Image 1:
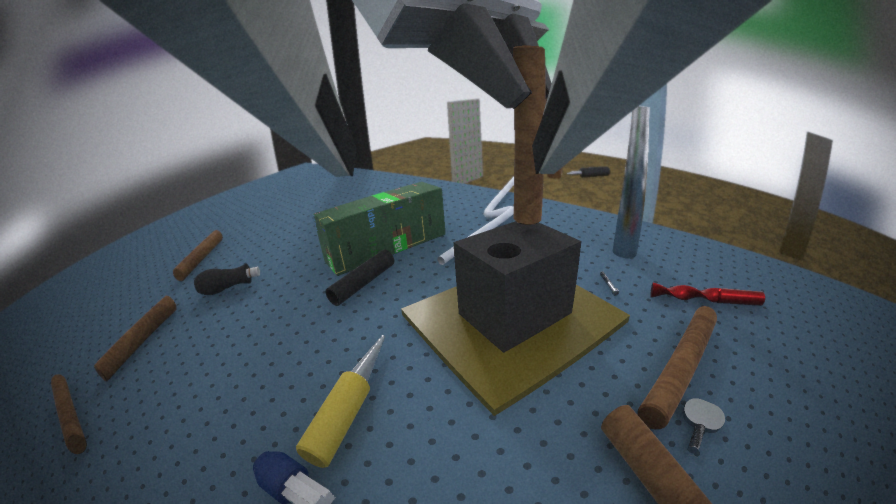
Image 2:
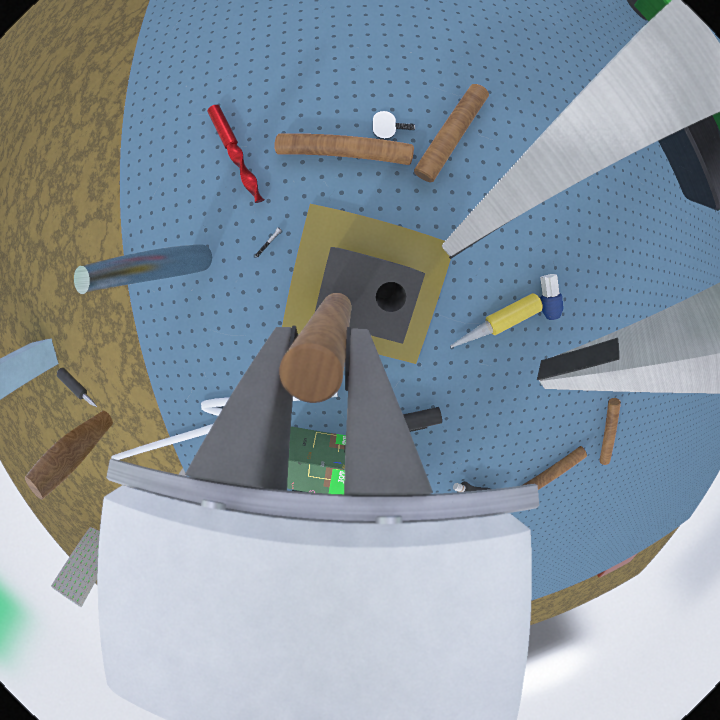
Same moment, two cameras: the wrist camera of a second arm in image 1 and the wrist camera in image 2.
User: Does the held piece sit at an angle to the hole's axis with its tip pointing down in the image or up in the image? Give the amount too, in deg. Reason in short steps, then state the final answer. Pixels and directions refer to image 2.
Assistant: Tip at (336, 307)
50 mm back along its center line: (326, 333)
If it were straight, that would be at (326, 336)
The difference has a component of 2.6 px up in the image
At about 2.86 px/mm, that's 2.6 / 2.86 = 0.9 mm
Its back end leans asin(0.9 / 50) = 1° that way, so its tip points down in the image
Final answer: 1° down
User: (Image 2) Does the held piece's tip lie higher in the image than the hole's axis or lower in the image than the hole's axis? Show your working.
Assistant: Tip at (336, 307), hole at (391, 296)
Gap along the axis ≈ 4.9 mm
Pushed straight in, it lands at (337, 305)
Its miss has a component of 8.3 px down in the image
Scale that way ≈ 1.93 px/mm
Offset = 8.3 / 1.93 = 4.3 mm
Final answer: lower
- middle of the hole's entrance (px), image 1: (504, 250)
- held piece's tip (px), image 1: (527, 219)
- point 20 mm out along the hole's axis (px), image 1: (503, 209)
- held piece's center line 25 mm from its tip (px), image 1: (528, 173)
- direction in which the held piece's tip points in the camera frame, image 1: [0.05, 0.87, 0.50]
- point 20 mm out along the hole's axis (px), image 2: (395, 304)
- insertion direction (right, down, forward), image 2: [0.00, -0.36, 0.93]
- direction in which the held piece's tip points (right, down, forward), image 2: [0.00, -0.35, 0.94]
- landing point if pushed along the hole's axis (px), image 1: (527, 228)
